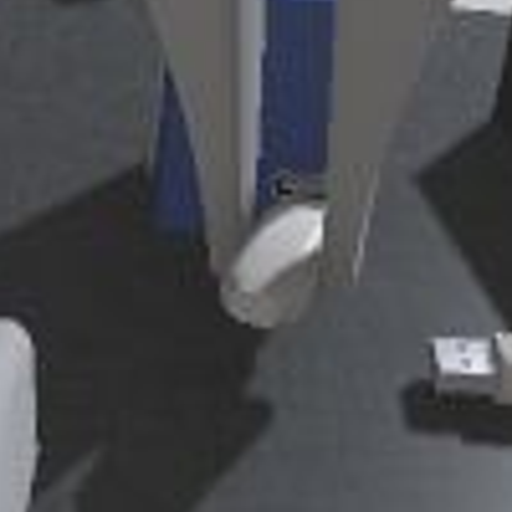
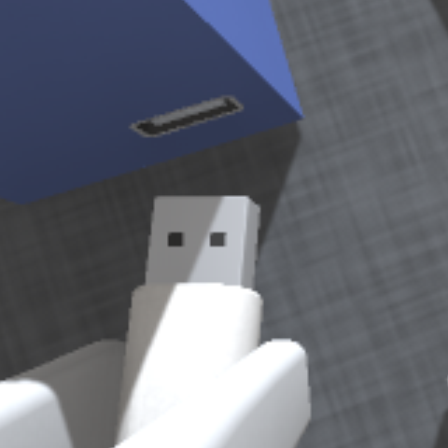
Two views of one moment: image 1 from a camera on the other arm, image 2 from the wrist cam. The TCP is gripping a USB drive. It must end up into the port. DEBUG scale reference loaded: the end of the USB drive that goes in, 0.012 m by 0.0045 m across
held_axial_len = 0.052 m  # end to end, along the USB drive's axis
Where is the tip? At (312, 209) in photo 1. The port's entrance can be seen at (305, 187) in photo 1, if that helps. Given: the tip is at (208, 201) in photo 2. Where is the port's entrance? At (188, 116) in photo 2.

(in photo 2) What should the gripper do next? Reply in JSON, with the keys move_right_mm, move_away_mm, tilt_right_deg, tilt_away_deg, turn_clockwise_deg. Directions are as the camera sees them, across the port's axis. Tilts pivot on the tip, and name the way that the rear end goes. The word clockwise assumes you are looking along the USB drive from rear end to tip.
{"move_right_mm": 0.4, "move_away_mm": 1.5, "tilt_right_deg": 19, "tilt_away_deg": 1, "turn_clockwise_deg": 0}
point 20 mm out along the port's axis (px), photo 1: (314, 234)
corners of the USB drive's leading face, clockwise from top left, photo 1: (285, 192), (343, 205), (339, 225), (282, 212)
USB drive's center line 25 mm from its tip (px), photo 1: (286, 253)
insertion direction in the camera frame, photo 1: [-0.07, -0.48, 0.87]
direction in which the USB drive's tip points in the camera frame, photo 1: [0.23, -0.33, 0.92]
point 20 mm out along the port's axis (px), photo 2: (228, 259)
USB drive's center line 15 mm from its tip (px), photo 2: (196, 315)
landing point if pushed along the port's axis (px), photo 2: (183, 113)
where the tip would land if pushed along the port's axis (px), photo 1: (307, 180)
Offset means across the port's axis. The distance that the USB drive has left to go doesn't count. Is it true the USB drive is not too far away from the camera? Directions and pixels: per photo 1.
Yes
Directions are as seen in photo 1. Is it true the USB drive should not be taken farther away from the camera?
No
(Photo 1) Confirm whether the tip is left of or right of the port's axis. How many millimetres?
right, 1 mm
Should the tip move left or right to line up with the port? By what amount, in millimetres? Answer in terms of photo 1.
left, 1 mm
